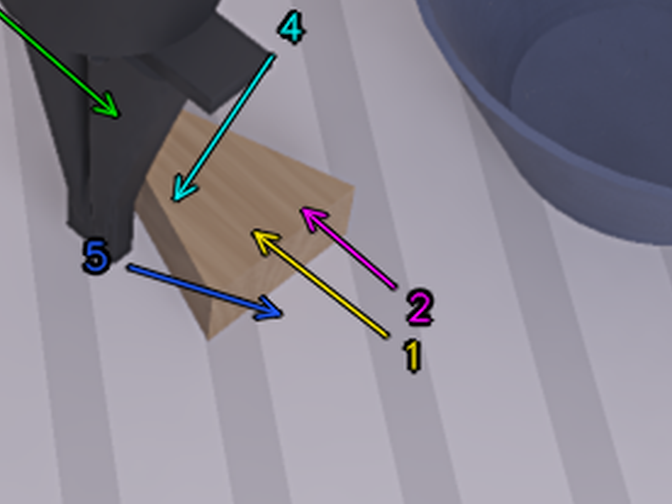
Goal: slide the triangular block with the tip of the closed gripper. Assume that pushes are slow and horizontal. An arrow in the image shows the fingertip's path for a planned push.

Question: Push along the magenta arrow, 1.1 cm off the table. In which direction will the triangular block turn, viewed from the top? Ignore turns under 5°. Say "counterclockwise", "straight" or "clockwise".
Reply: counterclockwise
